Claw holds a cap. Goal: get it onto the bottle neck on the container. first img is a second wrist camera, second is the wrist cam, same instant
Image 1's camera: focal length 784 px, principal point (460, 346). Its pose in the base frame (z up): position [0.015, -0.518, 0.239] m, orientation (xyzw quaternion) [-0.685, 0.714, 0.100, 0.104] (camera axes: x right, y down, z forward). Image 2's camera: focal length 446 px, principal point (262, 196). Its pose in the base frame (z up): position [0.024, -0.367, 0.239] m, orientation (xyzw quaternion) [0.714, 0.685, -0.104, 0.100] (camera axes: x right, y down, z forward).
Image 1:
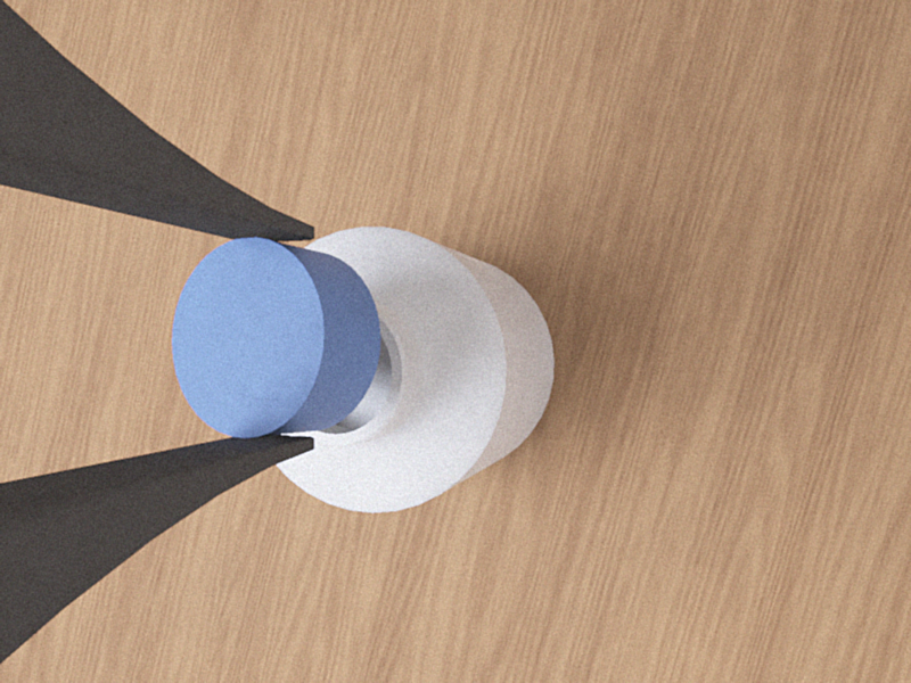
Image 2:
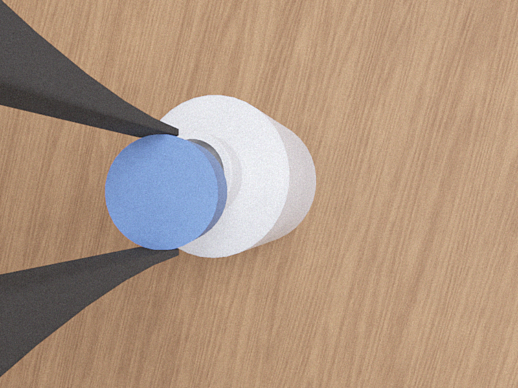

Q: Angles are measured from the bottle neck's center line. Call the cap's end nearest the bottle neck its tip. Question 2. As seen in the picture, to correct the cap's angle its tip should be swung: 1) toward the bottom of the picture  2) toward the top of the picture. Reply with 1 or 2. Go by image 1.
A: 2
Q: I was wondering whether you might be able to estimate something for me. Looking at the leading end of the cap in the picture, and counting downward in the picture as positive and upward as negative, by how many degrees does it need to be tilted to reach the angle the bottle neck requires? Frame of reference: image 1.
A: -2°
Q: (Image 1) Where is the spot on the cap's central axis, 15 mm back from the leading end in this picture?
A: (254, 337)
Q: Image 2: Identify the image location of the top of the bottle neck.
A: (191, 174)
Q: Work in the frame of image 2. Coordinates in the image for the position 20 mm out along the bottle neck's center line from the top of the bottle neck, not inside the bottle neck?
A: (165, 171)
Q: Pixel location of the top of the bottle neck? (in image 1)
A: (333, 371)
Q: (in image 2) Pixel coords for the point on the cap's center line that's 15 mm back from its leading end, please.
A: (163, 192)
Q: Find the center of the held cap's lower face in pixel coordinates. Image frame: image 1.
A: (305, 341)
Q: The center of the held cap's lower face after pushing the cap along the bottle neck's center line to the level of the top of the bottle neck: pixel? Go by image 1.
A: (332, 341)
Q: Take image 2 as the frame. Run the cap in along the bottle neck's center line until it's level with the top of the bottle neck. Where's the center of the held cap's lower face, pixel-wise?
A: (191, 191)
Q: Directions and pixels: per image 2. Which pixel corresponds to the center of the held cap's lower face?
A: (176, 191)
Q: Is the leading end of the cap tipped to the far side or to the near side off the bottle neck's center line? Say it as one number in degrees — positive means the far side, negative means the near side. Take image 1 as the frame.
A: -11
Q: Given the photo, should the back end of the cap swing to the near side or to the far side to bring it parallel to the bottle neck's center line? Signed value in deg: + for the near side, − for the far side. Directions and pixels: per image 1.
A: 11
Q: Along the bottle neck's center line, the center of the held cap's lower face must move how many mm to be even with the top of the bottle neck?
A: 12 mm
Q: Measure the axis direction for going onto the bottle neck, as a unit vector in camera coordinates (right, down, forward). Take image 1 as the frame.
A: [0.28, 0.00, 0.96]
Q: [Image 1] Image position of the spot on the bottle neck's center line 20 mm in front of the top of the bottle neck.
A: (288, 375)
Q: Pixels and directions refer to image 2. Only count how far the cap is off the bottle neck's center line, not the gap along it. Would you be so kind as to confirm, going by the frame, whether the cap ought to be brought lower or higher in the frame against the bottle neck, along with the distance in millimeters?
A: Higher, 7 mm
